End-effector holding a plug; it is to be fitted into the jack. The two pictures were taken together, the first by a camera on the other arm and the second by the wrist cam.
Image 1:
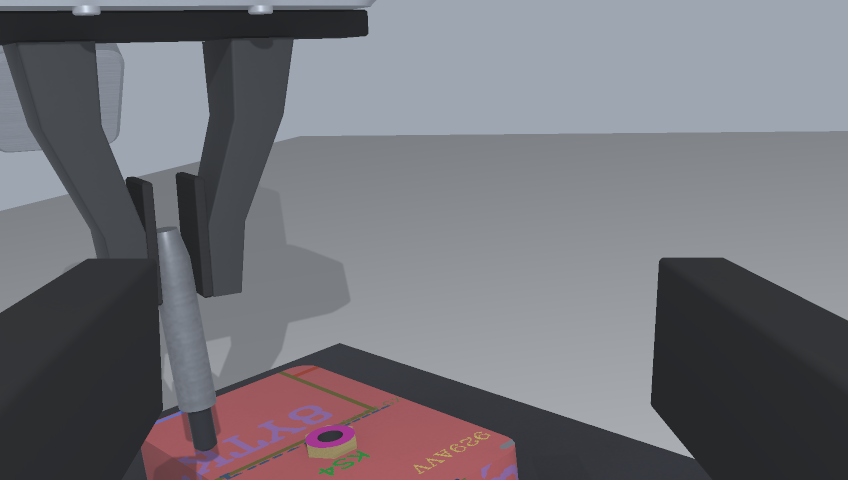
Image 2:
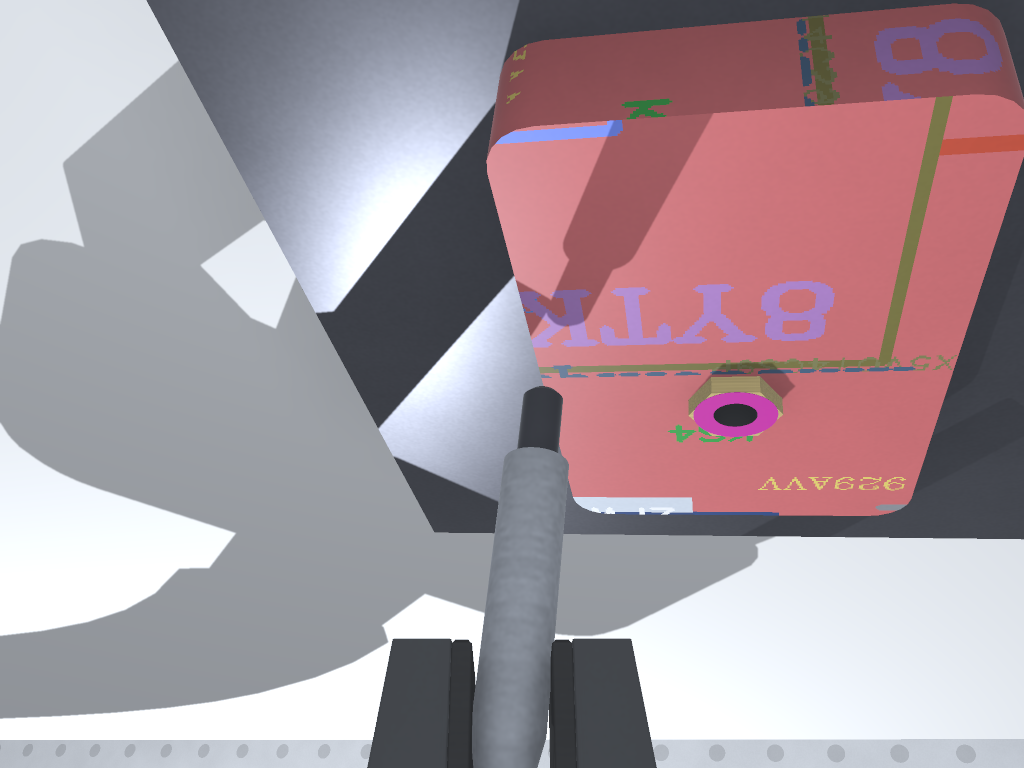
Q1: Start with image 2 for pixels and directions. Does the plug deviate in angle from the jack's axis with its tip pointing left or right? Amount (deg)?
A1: right, 1 deg

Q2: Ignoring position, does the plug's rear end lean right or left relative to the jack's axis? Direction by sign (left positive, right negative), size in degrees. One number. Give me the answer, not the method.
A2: 1

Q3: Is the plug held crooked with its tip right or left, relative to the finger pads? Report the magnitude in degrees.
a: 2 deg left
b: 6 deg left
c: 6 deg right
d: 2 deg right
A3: c

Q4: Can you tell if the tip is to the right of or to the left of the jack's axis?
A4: left

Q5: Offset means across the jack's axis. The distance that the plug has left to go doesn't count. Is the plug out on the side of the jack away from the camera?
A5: No

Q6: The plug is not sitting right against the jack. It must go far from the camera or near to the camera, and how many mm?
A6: Far from the camera, by 10 mm.

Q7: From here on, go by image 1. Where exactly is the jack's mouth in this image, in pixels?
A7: [330, 436]

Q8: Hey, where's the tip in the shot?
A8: [206, 447]

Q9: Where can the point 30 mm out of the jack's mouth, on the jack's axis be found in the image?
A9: [312, 318]

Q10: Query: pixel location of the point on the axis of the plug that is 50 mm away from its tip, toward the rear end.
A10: [166, 241]

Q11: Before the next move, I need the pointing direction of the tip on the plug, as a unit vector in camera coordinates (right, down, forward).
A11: [0.12, 0.96, 0.25]

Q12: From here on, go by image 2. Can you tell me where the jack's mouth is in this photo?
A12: [735, 415]

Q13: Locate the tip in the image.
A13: [543, 393]

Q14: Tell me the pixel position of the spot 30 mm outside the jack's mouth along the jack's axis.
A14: [742, 612]

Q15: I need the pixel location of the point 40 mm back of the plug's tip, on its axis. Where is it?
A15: [513, 683]

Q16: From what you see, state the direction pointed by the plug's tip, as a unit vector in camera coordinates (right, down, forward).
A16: [0.10, -0.83, 0.55]

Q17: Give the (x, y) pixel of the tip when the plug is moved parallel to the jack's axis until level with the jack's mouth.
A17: [545, 369]

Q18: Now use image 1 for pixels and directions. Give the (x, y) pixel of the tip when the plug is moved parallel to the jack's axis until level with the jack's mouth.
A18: [209, 463]
